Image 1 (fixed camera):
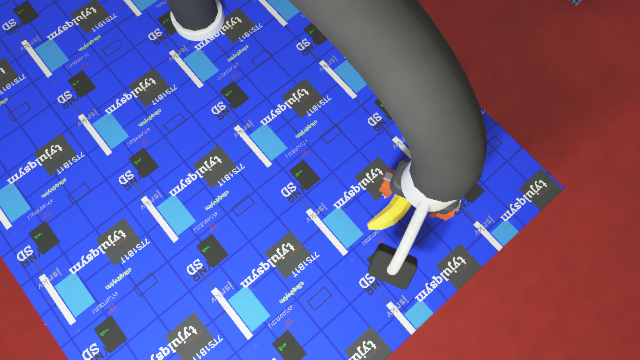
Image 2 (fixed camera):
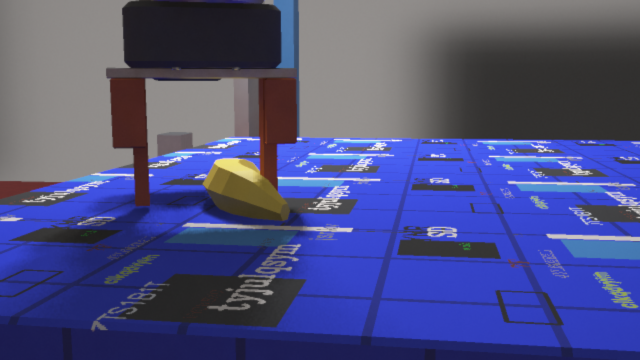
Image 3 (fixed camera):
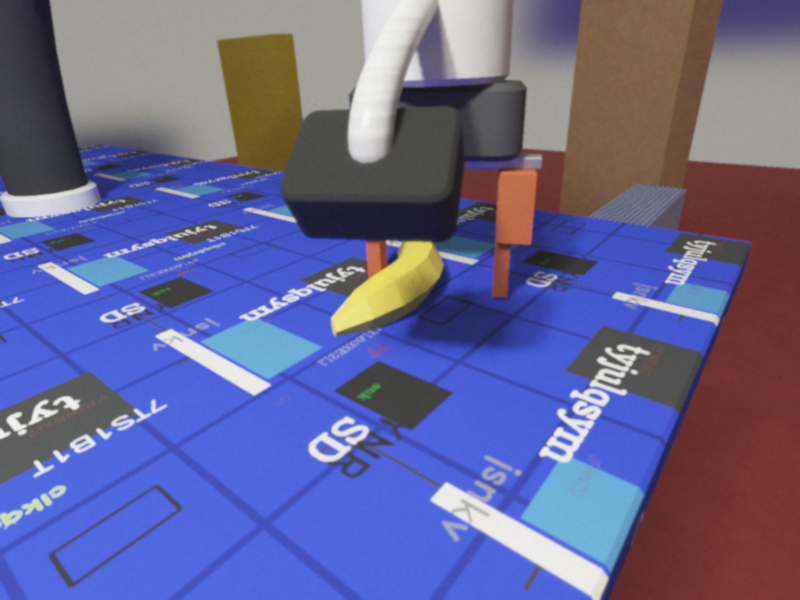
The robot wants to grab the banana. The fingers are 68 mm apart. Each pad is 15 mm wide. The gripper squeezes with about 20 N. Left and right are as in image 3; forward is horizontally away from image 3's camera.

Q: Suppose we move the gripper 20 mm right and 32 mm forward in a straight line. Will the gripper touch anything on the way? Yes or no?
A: Yes
